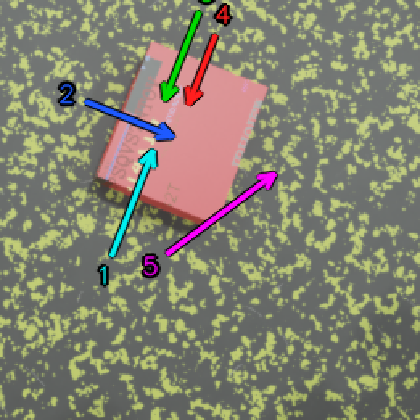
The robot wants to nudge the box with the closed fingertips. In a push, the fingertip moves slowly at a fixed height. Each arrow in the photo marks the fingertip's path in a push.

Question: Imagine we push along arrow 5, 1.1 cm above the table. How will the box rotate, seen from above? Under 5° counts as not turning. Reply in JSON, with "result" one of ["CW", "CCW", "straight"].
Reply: {"result": "CCW"}
